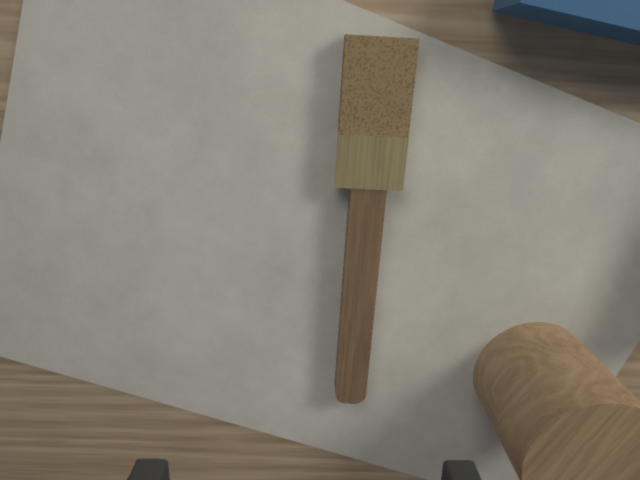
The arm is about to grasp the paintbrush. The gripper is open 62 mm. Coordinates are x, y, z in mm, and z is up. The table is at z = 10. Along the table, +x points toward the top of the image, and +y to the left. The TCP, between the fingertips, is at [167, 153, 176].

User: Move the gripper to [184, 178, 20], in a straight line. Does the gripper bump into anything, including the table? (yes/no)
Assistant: no
